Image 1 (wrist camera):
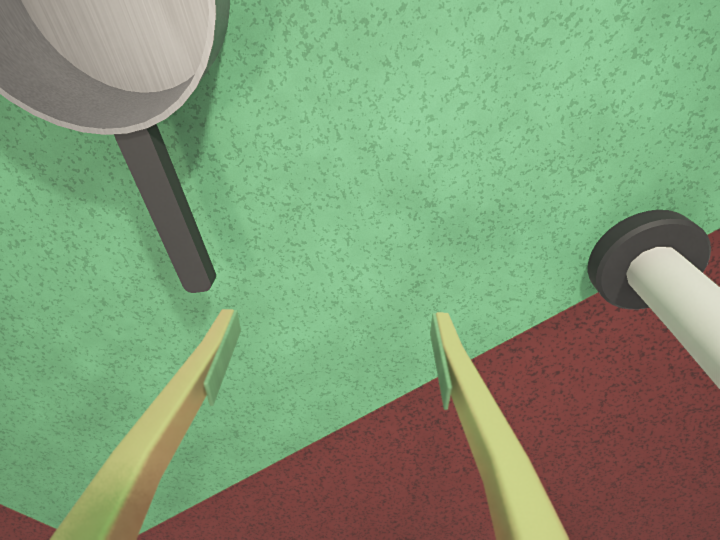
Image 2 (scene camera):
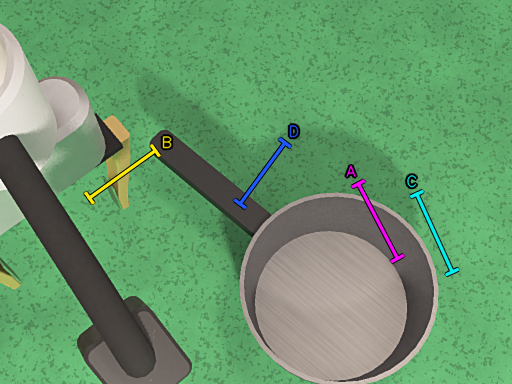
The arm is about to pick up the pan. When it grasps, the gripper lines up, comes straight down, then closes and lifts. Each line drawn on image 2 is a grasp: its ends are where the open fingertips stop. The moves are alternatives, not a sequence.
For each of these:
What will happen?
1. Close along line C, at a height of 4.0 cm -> The fingers miss it, and close on air.
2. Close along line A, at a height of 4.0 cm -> It swings in the fingers, since they grip too far from its center of mass.
